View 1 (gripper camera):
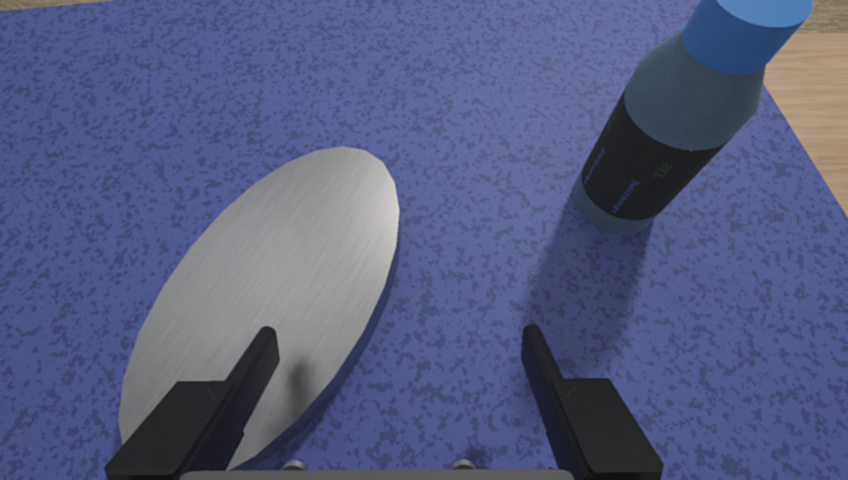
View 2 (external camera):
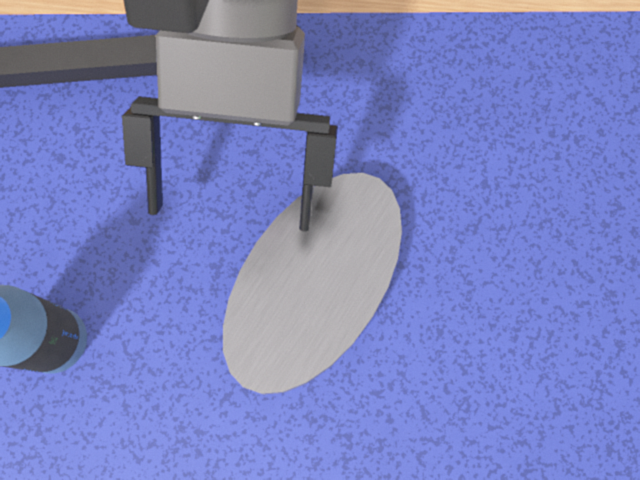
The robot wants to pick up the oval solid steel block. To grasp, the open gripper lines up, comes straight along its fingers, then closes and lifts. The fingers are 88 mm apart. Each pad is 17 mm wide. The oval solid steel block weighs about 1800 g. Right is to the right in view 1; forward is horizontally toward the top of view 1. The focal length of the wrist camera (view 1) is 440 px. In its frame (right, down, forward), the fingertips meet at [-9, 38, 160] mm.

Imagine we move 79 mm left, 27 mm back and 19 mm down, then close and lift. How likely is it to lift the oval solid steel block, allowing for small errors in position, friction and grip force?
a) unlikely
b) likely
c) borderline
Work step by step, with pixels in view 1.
Open fingertips: [75, 429] and [308, 428]
Their height above the table: 20 mm
Way in: clear.
The fingers overlap it by 9 mm from their tips.
They meet a corner or a slope.
That's too steep for friction to hold.
Answer: a

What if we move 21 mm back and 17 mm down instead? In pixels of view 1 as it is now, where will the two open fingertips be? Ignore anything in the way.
[284, 412] and [518, 410]

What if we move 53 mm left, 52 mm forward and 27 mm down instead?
[200, 248] and [386, 247]
